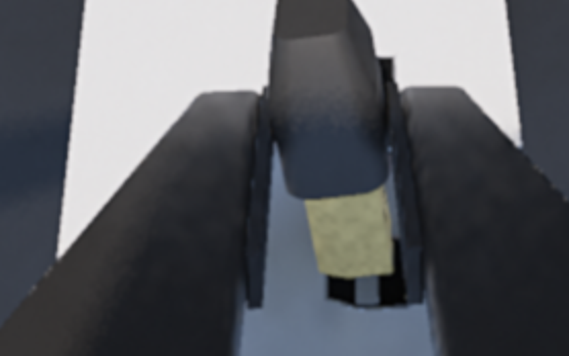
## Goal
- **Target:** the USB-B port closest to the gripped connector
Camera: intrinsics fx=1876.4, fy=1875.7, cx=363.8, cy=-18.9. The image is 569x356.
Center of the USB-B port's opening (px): (366, 273)
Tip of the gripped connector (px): (355, 252)
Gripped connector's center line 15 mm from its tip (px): (333, 132)
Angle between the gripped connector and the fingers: 72°
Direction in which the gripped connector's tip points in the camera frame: [0.14, 0.84, 0.52]
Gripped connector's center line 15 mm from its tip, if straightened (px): (351, 154)
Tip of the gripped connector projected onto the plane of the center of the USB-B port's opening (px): (356, 270)
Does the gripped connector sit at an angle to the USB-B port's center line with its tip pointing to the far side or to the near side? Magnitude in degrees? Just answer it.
12° to the near side
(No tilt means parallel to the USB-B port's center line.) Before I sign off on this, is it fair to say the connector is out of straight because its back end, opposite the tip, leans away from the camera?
Yes
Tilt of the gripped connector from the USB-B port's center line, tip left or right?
Right
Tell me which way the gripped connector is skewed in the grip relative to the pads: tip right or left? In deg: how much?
8° right
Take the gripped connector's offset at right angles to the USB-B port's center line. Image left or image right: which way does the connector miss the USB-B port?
Image left
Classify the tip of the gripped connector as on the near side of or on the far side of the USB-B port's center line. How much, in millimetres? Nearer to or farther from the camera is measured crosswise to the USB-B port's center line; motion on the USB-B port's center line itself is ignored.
0 mm
